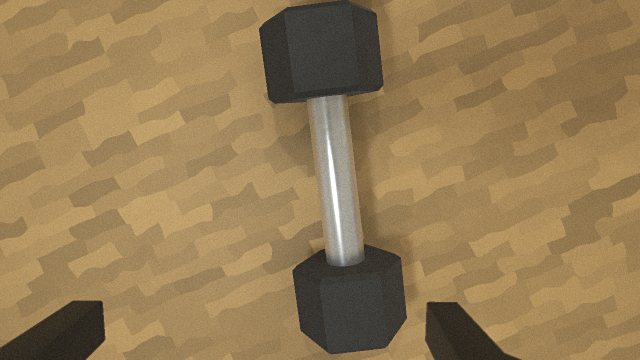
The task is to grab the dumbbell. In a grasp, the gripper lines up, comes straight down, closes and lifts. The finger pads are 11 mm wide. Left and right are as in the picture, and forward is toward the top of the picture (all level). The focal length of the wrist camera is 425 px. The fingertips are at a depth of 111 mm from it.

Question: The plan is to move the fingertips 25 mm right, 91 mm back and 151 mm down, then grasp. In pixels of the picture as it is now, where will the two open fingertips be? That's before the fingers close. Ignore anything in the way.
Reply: (270, 344) and (401, 345)

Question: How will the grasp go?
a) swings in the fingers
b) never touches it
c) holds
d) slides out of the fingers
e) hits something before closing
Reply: b
